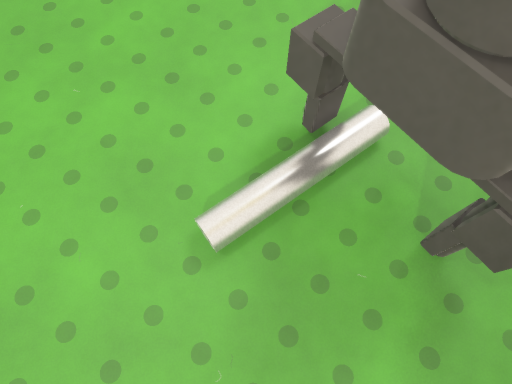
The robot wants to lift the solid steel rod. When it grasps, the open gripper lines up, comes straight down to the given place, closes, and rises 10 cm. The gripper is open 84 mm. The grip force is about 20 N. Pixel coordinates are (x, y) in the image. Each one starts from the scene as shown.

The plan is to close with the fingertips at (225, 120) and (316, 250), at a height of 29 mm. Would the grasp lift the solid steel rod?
No

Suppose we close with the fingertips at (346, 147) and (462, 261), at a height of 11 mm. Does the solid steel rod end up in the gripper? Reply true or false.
false

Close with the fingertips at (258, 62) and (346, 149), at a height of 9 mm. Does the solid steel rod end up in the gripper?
No
